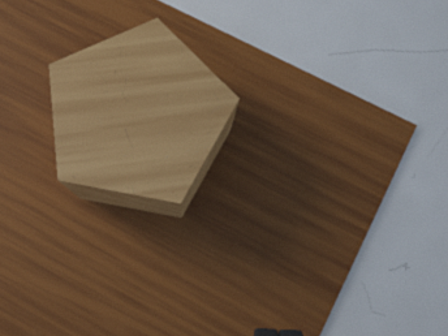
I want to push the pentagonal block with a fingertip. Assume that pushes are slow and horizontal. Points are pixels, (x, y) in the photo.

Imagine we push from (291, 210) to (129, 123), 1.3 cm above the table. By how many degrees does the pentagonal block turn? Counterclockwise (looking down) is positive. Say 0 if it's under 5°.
0
